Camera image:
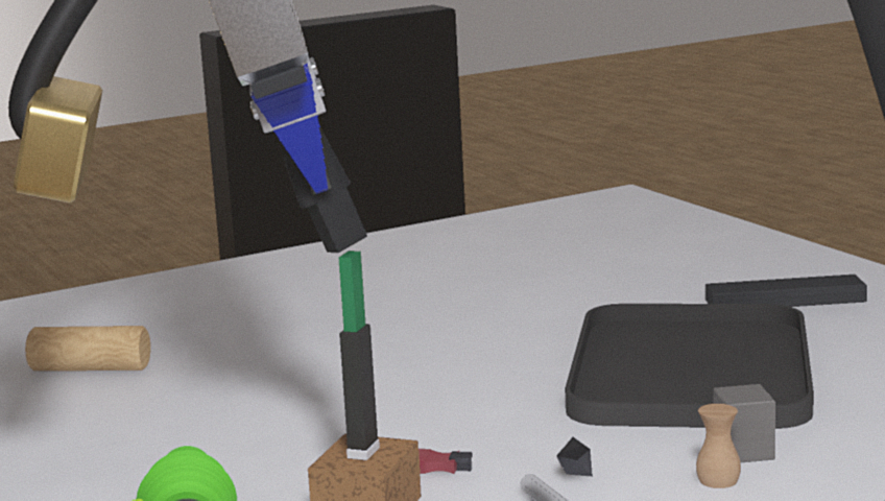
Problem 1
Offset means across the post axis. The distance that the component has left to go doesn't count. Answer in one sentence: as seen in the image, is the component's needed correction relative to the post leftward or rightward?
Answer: Its needed correction is rightward.
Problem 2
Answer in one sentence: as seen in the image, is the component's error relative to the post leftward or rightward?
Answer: Its error is leftward.
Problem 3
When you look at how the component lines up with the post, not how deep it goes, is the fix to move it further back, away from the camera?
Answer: No
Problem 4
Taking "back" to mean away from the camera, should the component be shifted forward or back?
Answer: forward
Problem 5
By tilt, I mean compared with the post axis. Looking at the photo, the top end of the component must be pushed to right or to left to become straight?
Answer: right
